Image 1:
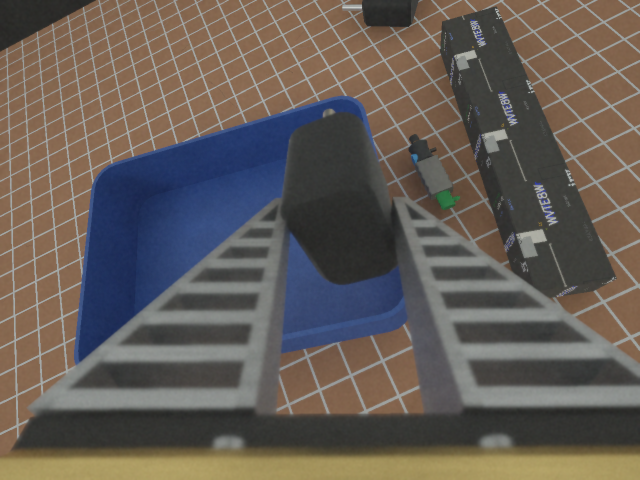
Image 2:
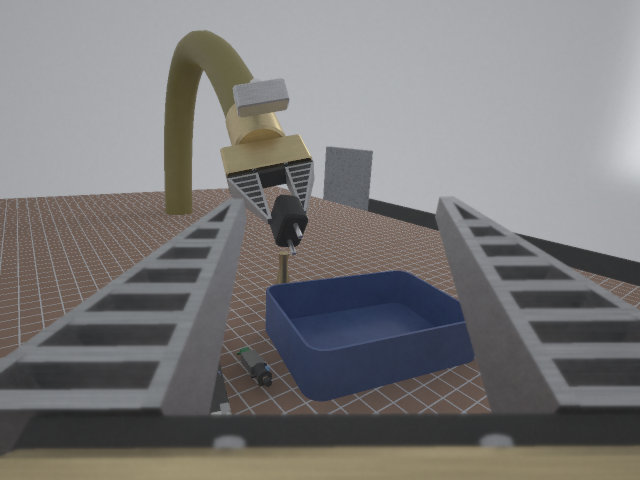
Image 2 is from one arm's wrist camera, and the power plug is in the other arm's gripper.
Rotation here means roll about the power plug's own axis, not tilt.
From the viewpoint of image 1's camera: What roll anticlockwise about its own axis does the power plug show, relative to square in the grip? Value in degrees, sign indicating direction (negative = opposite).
+22
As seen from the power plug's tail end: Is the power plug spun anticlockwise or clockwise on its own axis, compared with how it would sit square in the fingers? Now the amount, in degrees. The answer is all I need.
anticlockwise, 22 deg
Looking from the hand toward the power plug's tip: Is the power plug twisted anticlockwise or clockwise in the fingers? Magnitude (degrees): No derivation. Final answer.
anticlockwise, 22 deg
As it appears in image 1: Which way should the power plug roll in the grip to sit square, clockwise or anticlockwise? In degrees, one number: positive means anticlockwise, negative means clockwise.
-22
